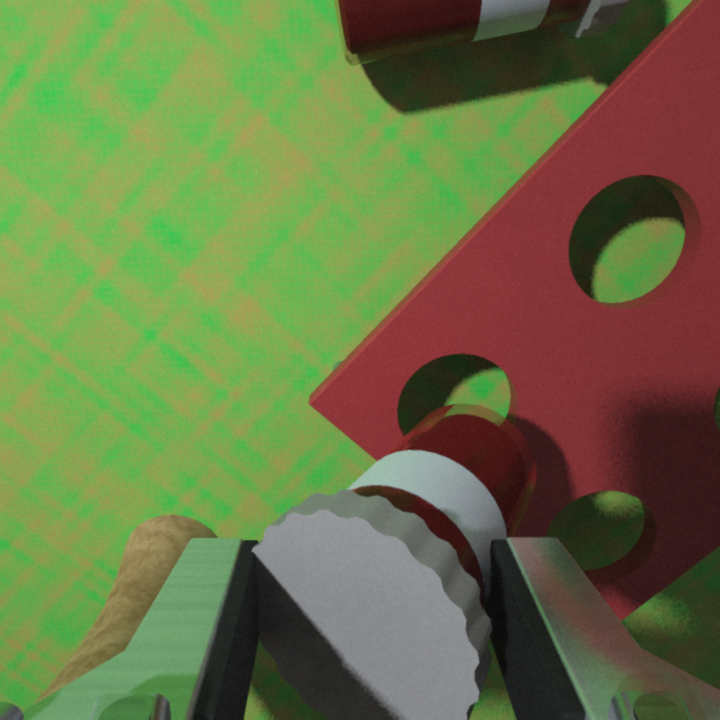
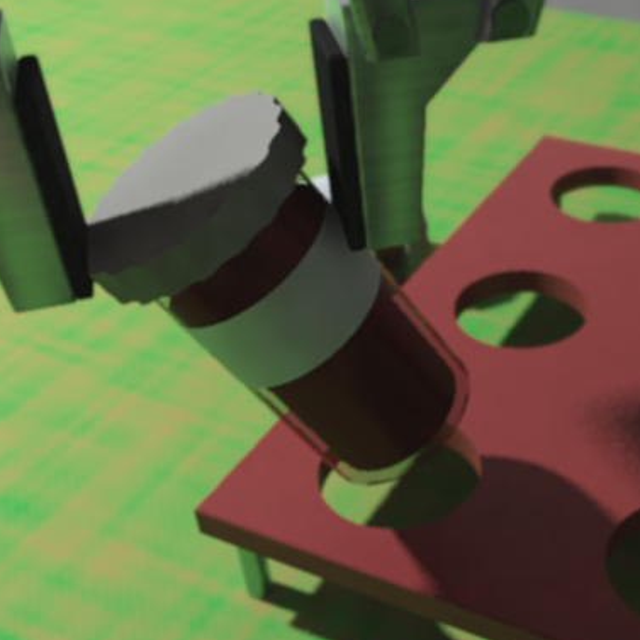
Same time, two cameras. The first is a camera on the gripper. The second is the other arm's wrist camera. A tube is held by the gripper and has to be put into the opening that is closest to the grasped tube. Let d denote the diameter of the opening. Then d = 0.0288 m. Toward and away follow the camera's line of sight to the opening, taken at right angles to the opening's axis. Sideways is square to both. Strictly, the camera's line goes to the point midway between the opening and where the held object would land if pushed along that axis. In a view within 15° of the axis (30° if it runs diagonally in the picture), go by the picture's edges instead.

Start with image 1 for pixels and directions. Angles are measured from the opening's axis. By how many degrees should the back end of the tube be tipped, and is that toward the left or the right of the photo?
25°, toward the right.

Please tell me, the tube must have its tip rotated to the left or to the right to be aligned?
To the left.

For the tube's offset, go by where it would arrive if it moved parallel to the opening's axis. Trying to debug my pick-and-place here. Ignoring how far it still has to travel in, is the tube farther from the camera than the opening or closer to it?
Farther

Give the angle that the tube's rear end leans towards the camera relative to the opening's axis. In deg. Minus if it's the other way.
16

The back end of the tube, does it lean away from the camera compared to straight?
No

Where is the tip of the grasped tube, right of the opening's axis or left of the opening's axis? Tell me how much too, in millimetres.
2.0 mm left

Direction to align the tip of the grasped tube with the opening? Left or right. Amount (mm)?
2.0 mm right
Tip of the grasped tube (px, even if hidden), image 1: (471, 462)
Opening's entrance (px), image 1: (457, 410)
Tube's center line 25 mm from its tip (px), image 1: (430, 520)
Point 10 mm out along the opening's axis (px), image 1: (466, 429)
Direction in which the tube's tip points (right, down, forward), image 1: [0.48, -0.22, 0.85]
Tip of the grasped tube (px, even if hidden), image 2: (401, 418)
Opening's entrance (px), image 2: (399, 468)
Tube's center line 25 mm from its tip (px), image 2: (309, 320)
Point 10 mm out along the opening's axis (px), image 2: (395, 425)
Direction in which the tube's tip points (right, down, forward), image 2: [0.49, 0.61, 0.62]
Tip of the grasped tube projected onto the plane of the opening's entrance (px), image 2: (407, 487)
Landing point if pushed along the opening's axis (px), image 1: (457, 429)

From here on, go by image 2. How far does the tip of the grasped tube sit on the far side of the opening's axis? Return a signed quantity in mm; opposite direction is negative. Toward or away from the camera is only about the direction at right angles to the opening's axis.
-4.8

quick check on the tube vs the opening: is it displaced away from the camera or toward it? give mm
toward the camera, 4.8 mm
